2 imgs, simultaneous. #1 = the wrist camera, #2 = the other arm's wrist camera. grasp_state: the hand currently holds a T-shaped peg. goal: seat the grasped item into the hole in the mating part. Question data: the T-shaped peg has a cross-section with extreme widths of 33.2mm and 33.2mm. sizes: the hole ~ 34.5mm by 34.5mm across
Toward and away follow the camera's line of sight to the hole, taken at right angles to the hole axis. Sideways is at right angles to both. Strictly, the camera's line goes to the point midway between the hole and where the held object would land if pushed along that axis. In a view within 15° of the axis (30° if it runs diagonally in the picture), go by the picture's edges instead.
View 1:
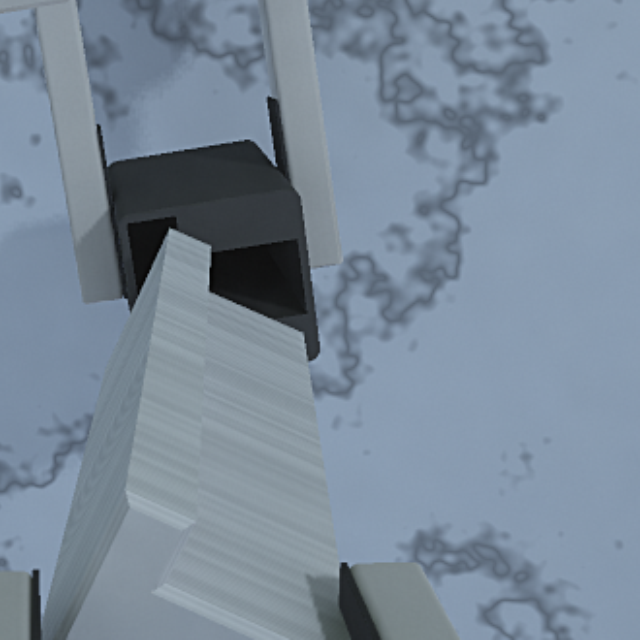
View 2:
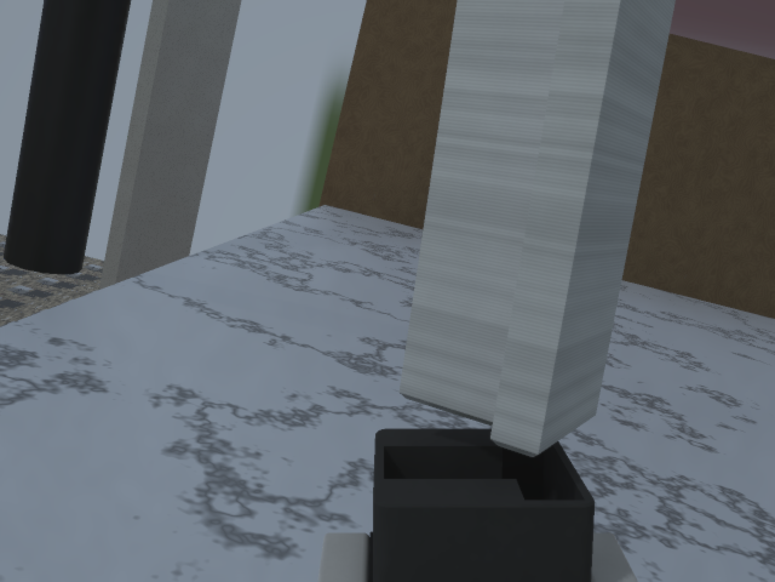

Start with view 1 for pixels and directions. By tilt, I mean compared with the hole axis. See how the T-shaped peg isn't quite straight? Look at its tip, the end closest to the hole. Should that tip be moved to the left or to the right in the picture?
Left

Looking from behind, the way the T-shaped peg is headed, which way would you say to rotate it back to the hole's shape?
Counterclockwise.

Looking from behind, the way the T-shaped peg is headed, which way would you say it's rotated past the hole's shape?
Clockwise.

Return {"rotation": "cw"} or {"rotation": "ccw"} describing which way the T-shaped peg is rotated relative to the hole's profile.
{"rotation": "cw"}

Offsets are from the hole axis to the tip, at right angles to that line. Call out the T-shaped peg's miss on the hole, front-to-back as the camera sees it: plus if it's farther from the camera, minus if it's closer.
+4.8 mm

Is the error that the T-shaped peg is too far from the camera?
Yes

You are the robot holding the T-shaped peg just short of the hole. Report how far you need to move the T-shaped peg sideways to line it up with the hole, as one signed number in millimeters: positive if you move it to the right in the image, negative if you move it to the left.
+4.7 mm

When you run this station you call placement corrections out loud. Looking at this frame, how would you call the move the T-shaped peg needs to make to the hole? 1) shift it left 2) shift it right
2

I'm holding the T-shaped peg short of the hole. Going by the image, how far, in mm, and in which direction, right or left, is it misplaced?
4.7 mm, left
